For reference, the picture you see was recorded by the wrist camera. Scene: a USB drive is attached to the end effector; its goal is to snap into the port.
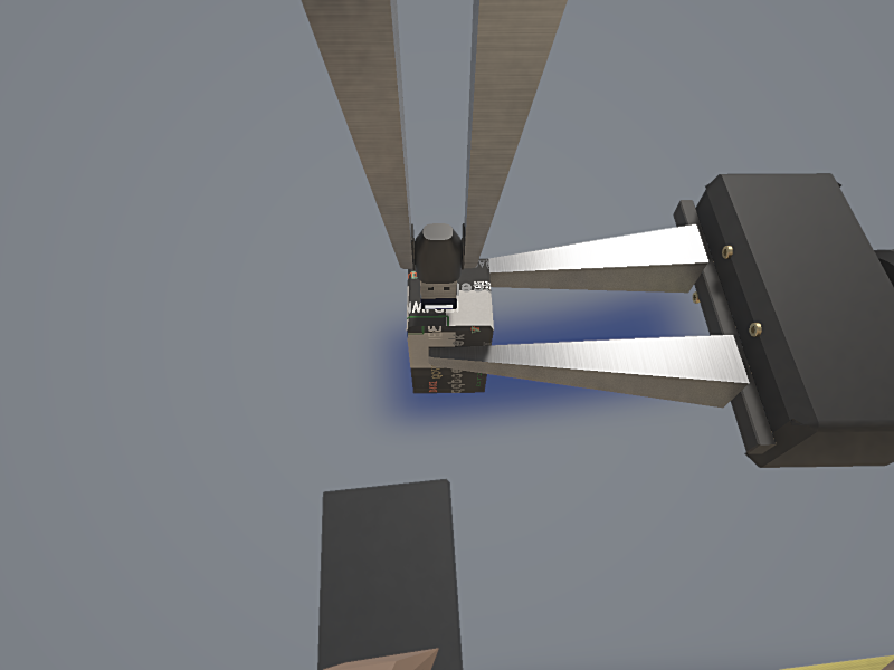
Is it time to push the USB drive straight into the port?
Yes. It's lined up and straight, so slide it straight in.
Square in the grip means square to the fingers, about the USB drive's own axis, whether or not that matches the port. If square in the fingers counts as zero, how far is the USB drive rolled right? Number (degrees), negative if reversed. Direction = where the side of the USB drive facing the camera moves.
0
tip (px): (438, 293)
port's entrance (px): (438, 303)
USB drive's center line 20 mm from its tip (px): (438, 255)
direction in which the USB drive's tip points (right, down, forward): [0.00, 0.52, 0.85]
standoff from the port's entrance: 6.0 mm
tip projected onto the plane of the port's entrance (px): (438, 303)
